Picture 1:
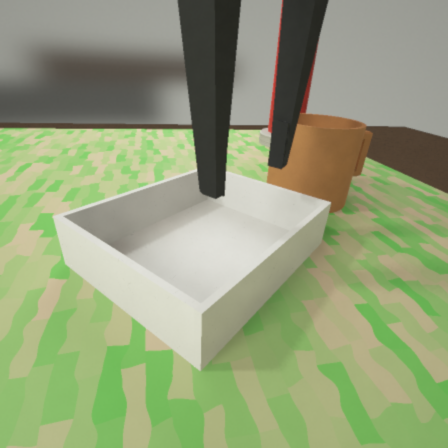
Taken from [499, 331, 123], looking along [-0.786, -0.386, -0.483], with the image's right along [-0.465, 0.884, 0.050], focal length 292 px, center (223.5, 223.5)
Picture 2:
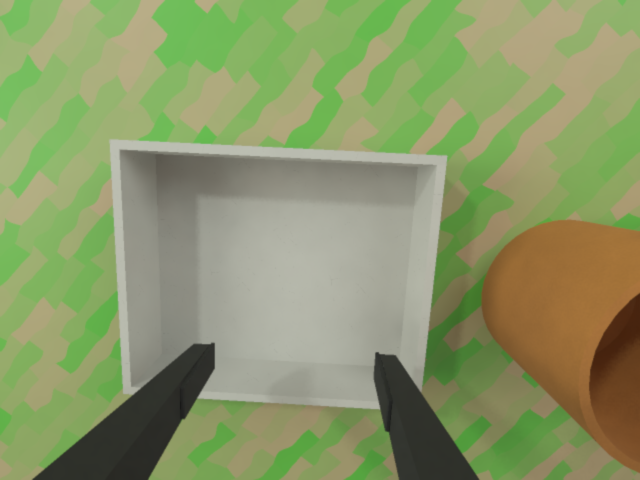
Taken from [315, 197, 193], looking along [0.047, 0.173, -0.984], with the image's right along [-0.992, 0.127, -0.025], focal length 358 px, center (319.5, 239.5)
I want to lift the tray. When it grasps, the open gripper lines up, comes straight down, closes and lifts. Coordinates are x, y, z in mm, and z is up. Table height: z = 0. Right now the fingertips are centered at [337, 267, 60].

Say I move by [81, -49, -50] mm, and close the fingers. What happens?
It's held firmly, and lifts cleanly.

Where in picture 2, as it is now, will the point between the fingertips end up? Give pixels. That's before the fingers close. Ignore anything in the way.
[138, 242]

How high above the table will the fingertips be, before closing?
10 mm

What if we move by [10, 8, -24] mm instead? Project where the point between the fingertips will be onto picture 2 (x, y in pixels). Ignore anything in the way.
[280, 352]

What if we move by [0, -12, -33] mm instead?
[297, 302]

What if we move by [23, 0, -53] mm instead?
[261, 315]
